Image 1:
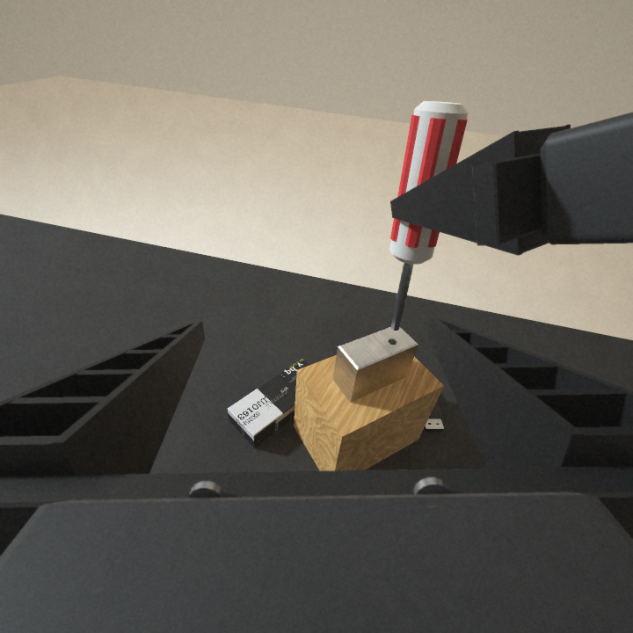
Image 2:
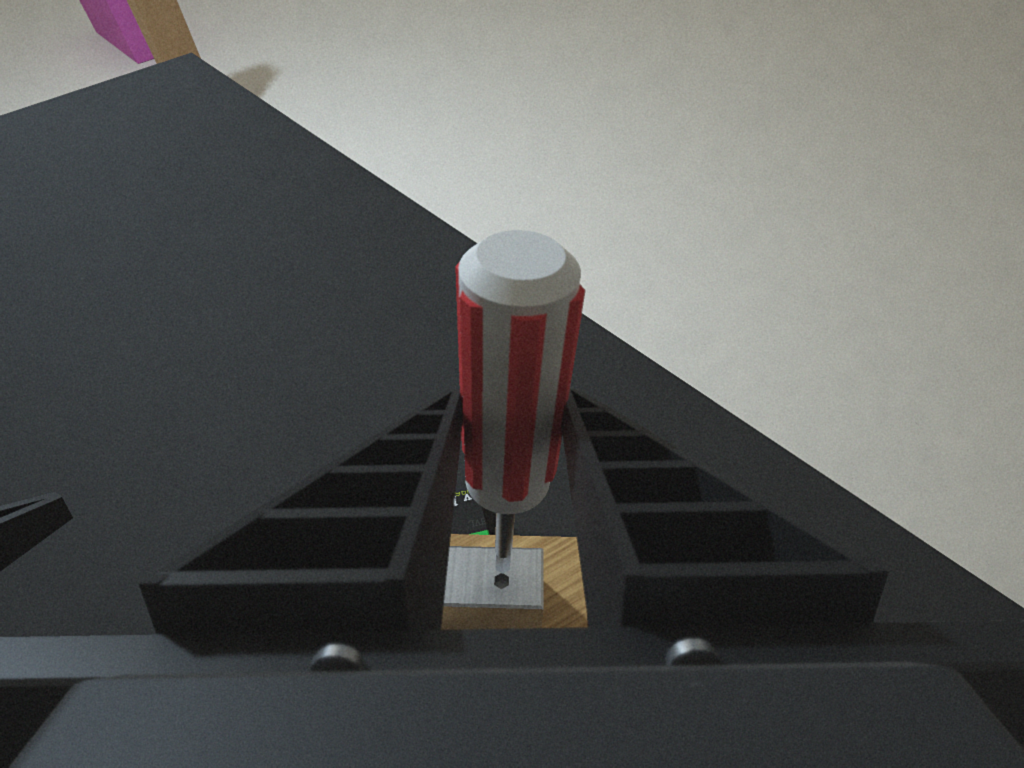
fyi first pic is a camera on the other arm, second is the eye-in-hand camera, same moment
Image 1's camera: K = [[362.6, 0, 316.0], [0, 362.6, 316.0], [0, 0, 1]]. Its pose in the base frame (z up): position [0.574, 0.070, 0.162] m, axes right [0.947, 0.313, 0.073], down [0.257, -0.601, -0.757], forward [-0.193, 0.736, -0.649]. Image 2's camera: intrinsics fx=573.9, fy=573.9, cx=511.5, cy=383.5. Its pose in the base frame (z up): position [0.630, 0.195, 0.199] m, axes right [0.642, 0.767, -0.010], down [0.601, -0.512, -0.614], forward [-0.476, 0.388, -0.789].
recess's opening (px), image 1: [392, 341]
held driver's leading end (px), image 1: [394, 328]
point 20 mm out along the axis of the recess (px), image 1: [400, 315]
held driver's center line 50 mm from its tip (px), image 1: [412, 246]
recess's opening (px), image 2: [501, 580]
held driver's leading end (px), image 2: [502, 566]
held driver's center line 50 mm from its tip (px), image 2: [508, 469]
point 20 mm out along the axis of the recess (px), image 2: [499, 557]
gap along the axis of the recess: 9 mm
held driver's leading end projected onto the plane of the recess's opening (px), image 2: [503, 576]
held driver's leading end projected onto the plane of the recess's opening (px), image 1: [391, 340]
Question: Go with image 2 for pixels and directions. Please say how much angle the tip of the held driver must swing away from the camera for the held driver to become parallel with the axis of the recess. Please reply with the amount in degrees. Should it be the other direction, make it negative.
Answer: 6
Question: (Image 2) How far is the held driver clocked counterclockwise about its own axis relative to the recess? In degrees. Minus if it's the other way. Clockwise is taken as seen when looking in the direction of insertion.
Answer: 2
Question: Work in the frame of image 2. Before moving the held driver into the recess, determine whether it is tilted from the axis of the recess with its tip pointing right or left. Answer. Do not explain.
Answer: left
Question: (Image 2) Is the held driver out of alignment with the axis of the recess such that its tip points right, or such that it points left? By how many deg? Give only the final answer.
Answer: left, 3°
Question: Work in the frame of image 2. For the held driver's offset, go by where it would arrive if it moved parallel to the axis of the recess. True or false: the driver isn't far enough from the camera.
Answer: False
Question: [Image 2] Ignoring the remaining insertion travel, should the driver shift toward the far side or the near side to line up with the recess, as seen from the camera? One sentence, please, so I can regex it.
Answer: It should shift toward the near side.
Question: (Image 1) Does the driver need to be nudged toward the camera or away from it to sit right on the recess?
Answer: Toward it
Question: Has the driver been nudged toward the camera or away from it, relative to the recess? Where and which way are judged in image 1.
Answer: Away from it
